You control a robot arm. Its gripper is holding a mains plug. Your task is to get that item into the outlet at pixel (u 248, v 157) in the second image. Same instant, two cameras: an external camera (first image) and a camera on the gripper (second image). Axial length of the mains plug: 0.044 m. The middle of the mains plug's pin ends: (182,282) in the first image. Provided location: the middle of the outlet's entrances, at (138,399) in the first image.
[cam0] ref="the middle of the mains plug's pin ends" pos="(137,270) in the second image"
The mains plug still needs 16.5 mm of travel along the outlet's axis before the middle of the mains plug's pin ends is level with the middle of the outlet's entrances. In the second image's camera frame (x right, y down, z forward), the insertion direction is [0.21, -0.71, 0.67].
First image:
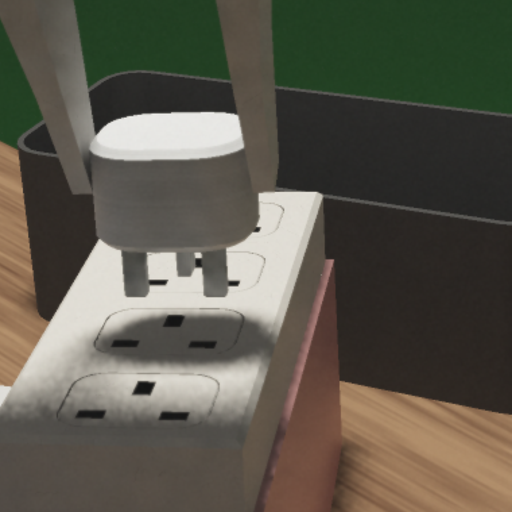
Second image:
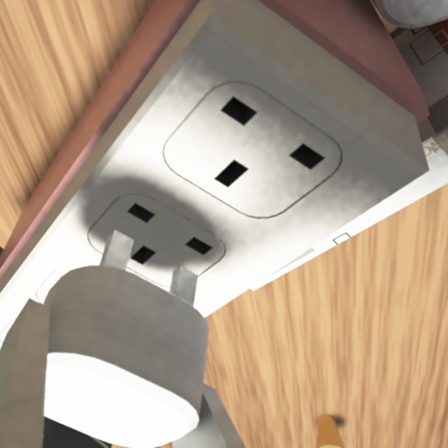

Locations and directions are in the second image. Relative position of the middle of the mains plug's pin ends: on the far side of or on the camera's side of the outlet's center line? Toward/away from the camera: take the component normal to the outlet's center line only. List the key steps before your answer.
The second image: leading end at (137,270), outlet at (248,157)
The first image: leading end at (182,282), outlet at (138,399)
Let g be the gap along the axis, d the offset away from the second image's camera, and s the offset to the right in the second image
s ≈ -24.7 mm
In the second image it looks 35.1 mm out along the axis: 0.62 g + 0.77 d + 0.11 s = 35.1
In the first image it looks 31.7 mm out along the axis: 0.91 g + 0.39 d - 0.11 s = 31.7
Solving: g = 16.5 mm, d = 35.8 mm
=> far side

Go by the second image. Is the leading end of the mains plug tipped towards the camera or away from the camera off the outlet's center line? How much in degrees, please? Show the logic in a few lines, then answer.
If it were straight, the mains plug would be seen about 53° from end-on
It's seen about 53° from end-on
Its back end leans 53 - 53 = 0°
=> 0°

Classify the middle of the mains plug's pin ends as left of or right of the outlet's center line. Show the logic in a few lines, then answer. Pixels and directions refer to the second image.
Leading end at (137,270), outlet at (248,157)
Gap along the axis ≈ 16.5 mm
Pushed straight in, it lands at (147,230)
Its miss has a component of 85.2 px left
Scale that way ≈ 3.45 px/mm
Offset = 85.2 / 3.45 = 24.7 mm
=> left

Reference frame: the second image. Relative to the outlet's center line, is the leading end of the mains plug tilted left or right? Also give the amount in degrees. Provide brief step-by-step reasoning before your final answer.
Leading end at (137,270)
30 mm back along its center line: (114,359)
If it were straight, that would be at (114,359)
The difference has a component of 0.6 px right
At about 3.85 px/mm, that's 0.6 / 3.85 = 0.2 mm
Its back end leans asin(0.2 / 30) = 0° that way
=> 0°
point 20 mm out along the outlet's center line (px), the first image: (133,329)
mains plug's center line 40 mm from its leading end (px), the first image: (173,144)
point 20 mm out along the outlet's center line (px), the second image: (244,210)
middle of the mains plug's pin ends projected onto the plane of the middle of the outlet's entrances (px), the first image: (185,337)

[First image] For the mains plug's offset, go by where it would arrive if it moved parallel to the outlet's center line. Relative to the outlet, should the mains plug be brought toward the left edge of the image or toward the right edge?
It should be brought toward the left edge.

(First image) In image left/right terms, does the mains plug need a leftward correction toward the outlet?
Yes
